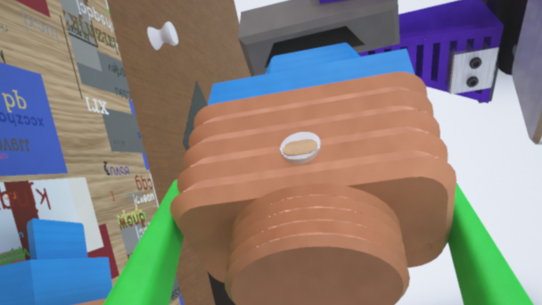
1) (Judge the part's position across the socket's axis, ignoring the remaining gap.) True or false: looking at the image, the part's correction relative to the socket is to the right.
True
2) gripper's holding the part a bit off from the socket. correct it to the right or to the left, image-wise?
to the right
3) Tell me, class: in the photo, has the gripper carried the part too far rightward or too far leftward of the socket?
It has carried it too far leftward.
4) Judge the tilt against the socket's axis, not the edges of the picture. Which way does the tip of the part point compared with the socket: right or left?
Right
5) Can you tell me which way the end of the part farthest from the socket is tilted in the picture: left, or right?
Left
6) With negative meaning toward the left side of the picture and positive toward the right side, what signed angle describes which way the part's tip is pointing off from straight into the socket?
+3.4°
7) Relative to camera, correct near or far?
Far
